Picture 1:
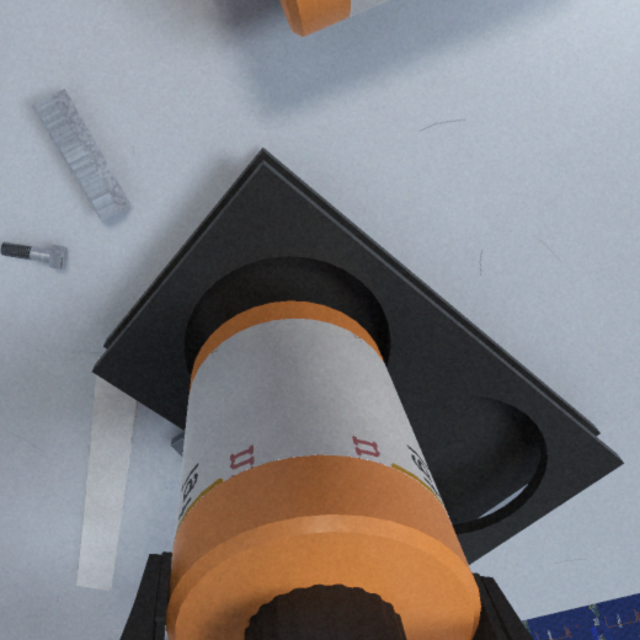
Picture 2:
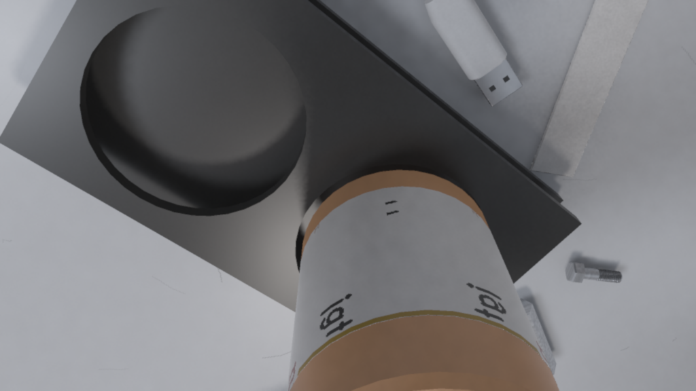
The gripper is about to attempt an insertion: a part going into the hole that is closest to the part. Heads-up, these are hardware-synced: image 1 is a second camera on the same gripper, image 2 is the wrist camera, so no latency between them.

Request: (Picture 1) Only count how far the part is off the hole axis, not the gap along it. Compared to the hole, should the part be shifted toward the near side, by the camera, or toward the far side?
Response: Toward the near side, 6 mm.

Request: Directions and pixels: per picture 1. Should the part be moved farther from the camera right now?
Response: No

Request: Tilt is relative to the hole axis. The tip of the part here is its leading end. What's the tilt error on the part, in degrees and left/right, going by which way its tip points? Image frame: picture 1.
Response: 2° left

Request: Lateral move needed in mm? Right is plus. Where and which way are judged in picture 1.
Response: 1 mm

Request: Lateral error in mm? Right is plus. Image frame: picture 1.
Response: -1 mm
